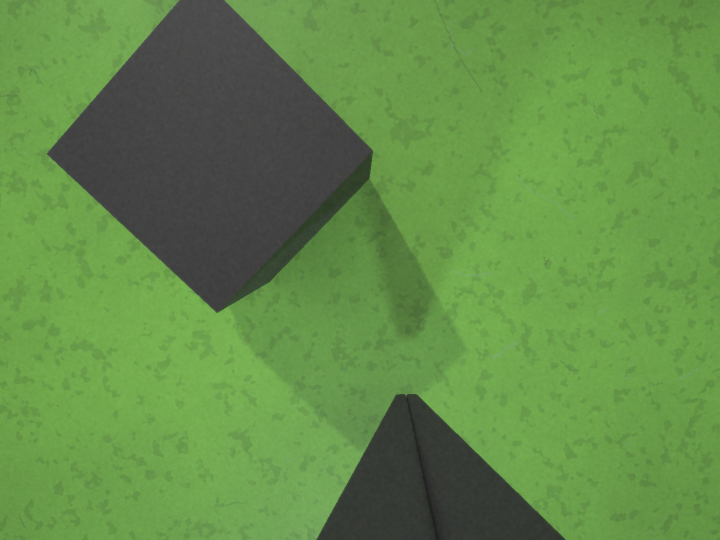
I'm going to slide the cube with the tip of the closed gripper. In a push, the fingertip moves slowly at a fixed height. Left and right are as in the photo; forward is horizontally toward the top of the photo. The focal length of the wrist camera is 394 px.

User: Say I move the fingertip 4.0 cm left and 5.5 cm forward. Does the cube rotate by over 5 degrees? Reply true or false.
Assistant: true
